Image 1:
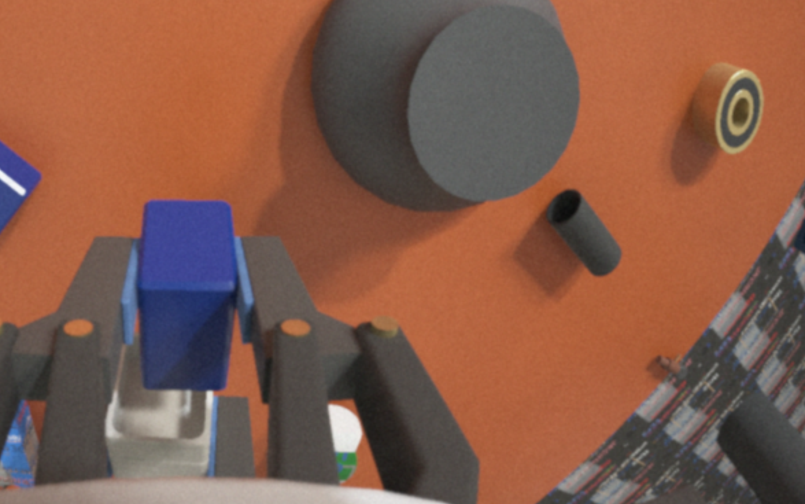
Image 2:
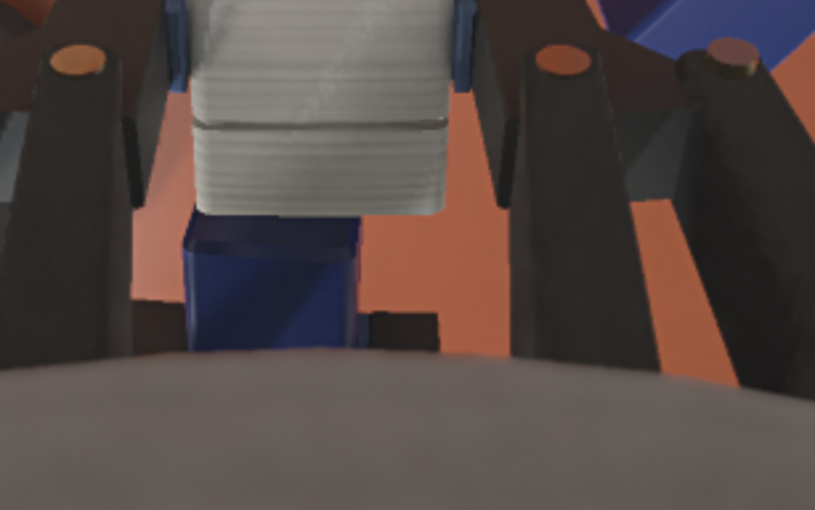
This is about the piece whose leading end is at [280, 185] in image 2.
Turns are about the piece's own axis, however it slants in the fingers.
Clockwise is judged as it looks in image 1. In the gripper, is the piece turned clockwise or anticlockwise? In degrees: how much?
0 deg

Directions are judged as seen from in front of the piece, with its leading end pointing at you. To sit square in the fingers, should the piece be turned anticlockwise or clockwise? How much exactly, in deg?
0 deg
